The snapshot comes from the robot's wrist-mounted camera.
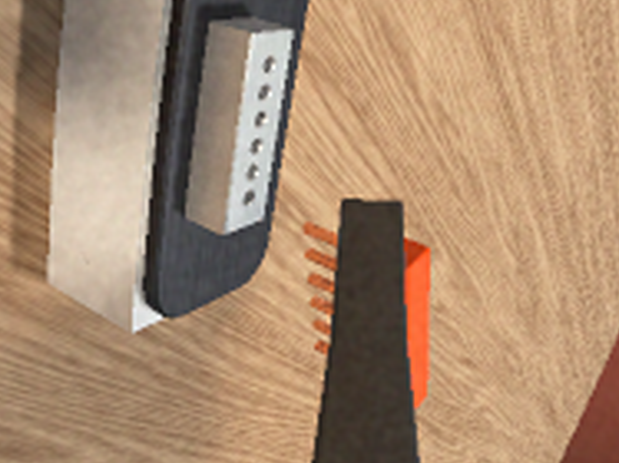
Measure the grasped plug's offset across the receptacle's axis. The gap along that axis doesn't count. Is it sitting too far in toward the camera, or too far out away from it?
Too far in toward the camera
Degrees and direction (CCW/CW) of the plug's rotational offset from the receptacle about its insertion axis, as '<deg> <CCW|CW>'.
18 CCW
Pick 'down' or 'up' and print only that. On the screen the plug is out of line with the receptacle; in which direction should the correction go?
up
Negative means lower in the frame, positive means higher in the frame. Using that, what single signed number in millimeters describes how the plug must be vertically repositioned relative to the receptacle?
+21.1 mm
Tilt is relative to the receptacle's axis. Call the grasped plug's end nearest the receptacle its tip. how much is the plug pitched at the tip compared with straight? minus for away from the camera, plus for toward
-5°
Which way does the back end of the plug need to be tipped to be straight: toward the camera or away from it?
The back end needs to be tipped away from the camera.
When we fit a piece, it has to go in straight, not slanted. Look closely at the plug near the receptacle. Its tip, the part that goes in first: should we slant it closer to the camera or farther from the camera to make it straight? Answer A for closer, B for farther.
A
